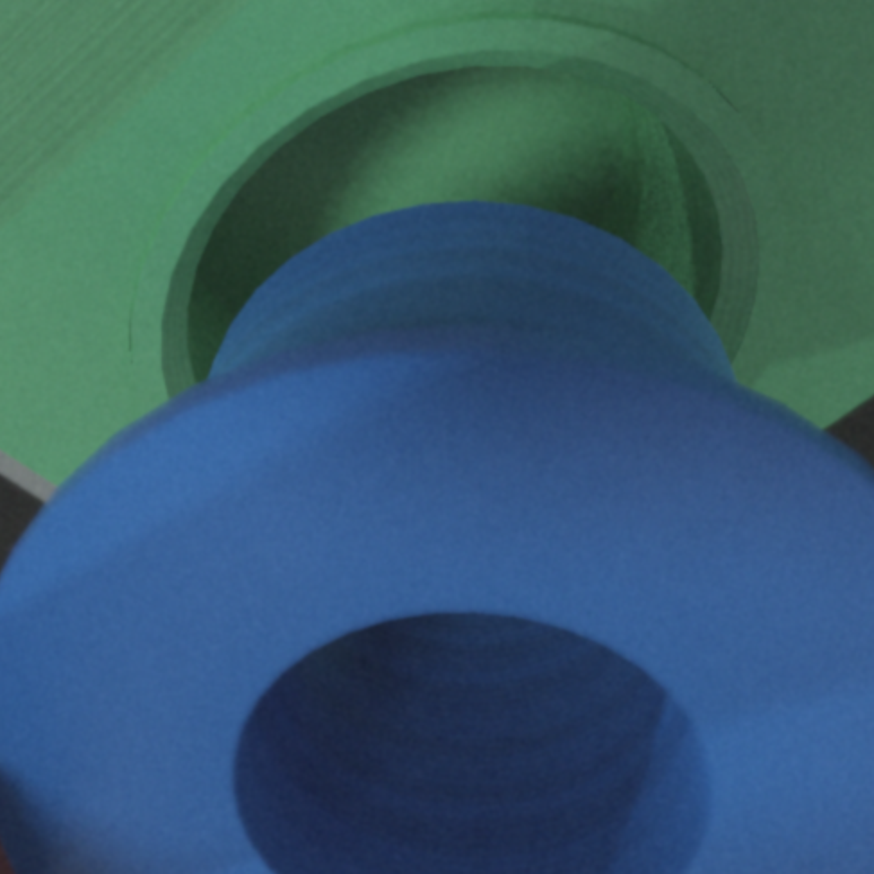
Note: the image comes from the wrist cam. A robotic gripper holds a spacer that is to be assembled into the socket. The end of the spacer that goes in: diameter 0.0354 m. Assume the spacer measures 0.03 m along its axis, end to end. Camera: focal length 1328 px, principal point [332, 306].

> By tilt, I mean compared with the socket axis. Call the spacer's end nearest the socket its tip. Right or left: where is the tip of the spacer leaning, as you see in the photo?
right

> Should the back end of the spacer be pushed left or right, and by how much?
Right, 10.7°

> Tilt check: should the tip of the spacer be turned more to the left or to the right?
left

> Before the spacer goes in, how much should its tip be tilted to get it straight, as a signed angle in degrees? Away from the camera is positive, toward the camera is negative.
-12.4°

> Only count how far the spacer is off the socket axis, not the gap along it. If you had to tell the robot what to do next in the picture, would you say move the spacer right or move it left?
I'd say move it right.

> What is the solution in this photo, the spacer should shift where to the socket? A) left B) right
B
